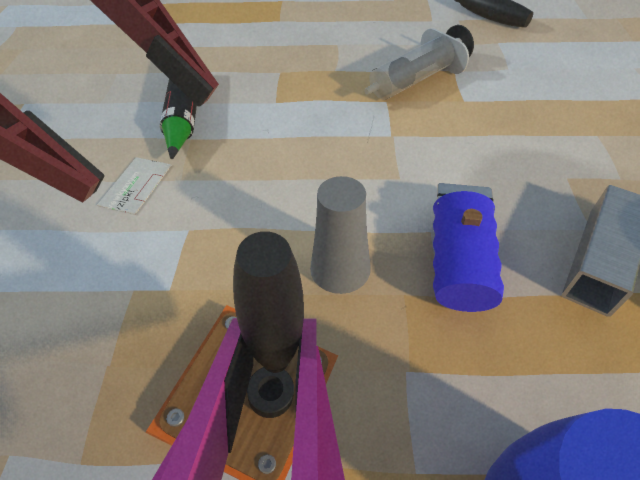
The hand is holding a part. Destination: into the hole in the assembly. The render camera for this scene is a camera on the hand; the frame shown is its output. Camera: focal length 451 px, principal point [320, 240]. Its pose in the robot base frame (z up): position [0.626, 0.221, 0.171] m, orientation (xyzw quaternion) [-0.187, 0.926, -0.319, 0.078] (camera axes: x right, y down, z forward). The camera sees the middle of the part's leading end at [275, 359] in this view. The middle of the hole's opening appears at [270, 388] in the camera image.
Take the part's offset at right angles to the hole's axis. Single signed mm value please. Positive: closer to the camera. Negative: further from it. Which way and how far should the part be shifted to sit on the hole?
1

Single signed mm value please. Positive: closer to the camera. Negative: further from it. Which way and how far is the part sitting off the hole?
-1

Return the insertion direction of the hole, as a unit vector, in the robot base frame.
[0.13, 0.00, -0.99]

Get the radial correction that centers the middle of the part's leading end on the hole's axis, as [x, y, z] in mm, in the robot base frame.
[0.8, 1.6, 0.1]

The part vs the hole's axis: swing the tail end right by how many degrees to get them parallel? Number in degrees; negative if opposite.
+3.0

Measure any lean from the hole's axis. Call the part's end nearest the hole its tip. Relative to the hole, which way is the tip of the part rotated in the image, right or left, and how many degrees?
Right, 3.0 degrees

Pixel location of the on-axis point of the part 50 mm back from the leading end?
[267, 281]

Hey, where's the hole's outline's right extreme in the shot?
[283, 388]

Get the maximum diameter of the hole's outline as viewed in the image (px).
26 px

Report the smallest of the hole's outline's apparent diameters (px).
25 px

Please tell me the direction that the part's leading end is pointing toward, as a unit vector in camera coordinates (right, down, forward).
[-0.04, 0.57, 0.82]

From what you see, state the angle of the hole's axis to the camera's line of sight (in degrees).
17.1 degrees

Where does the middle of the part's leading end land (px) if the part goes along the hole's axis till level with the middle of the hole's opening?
[274, 385]

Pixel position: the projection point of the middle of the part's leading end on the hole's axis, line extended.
[271, 362]
